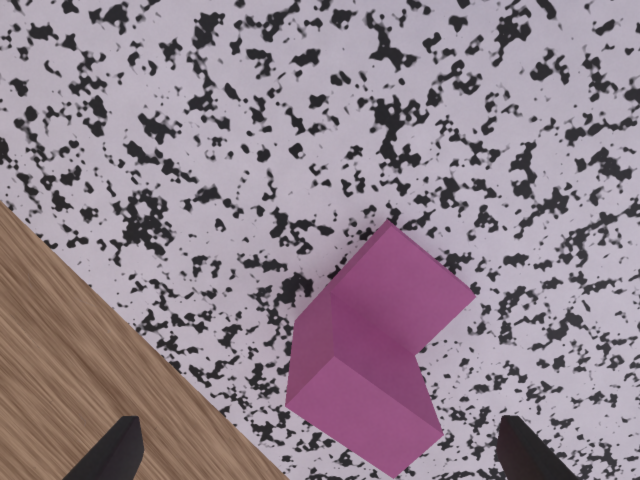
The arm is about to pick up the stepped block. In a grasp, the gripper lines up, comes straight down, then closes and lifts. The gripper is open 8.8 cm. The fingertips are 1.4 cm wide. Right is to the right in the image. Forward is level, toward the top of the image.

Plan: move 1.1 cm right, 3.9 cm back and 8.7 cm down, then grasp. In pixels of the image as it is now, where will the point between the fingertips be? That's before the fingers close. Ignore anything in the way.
[342, 362]

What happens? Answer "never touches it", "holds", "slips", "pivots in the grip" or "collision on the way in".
holds

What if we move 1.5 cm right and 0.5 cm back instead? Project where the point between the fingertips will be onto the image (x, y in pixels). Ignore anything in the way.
[381, 450]

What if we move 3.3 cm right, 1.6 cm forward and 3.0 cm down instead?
[427, 317]
